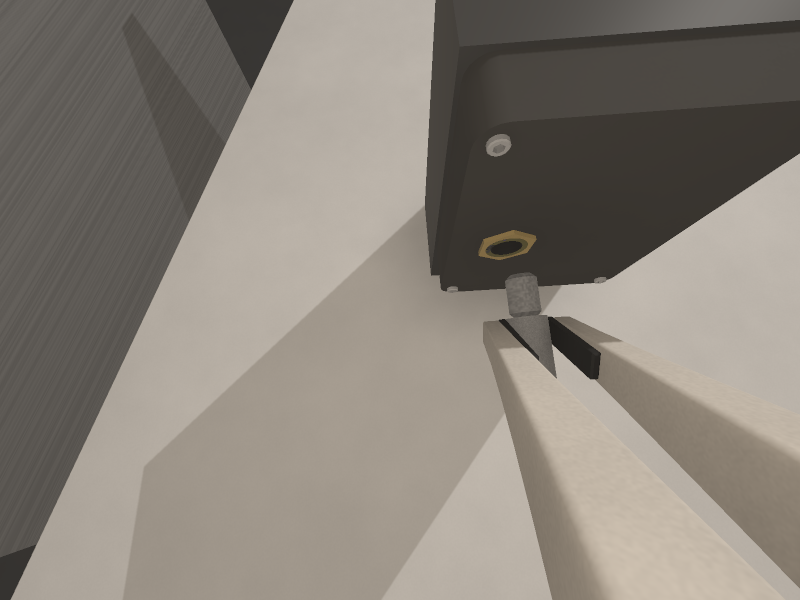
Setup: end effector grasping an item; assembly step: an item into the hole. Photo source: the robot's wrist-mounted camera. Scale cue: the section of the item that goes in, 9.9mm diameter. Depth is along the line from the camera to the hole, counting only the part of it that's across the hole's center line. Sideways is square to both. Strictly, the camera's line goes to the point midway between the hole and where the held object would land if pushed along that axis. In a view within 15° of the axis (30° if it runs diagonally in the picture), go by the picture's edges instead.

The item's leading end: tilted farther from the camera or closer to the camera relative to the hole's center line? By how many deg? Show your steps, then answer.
Leading end at (519, 275)
20 mm back along its center line: (528, 335)
If it were straight, that would be at (530, 334)
The difference has a component of 1.9 px farther from the camera
At about 0.56 px/mm, that's 1.9 / 0.56 = 3.4 mm
Its tail end leans asin(3.4 / 20) = 10° that way, so its leading end points closer to the camera
=> Closer, 10 degrees
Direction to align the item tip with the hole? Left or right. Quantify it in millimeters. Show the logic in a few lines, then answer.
Leading end at (519, 275), hole at (506, 248)
Gap along the axis ≈ 10.7 mm
Pushed straight in, it lands at (514, 245)
Its miss has a component of 8.8 px right
Scale that way ≈ 3.11 px/mm
Offset = 8.8 / 3.11 = 2.8 mm
=> Left, 2.8 mm
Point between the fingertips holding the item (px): (524, 327)
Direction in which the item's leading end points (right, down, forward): [-0.09, -0.99, 0.14]
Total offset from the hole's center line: 2.9 mm
